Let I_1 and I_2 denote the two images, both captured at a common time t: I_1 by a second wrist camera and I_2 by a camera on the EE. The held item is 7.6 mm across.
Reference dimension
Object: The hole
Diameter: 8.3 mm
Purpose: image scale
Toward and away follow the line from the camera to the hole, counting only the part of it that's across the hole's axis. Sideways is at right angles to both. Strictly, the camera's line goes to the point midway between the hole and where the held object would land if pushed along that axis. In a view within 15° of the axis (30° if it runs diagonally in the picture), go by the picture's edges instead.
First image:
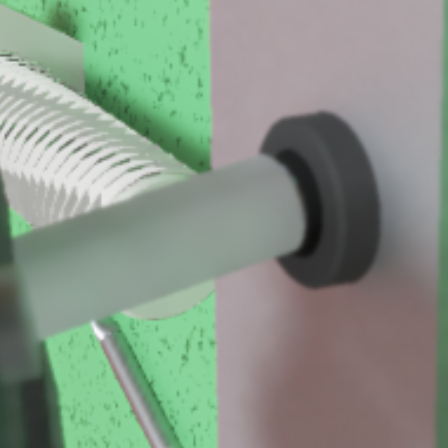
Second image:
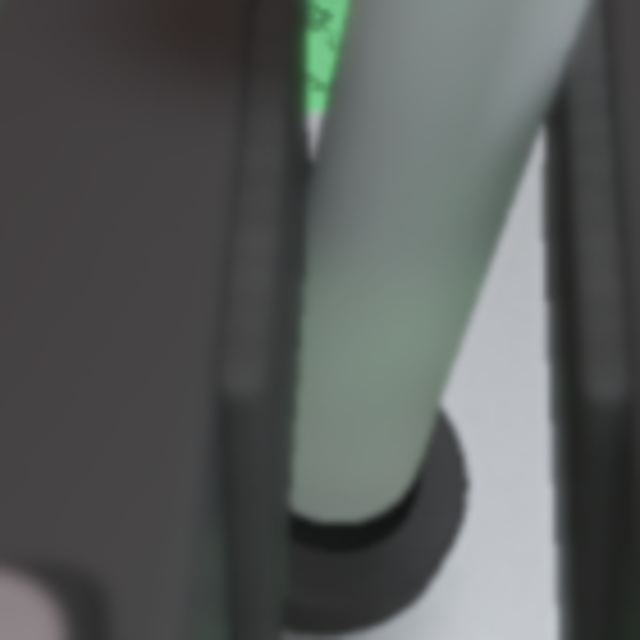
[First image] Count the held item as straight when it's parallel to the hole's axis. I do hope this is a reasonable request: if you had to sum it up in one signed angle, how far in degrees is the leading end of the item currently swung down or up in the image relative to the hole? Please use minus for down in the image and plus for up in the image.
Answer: +9°
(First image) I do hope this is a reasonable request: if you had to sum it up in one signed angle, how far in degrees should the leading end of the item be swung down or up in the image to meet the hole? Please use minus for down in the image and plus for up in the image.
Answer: -9°
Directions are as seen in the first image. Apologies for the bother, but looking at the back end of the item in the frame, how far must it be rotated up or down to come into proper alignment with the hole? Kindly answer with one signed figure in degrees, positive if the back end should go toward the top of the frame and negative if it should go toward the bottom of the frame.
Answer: +9°
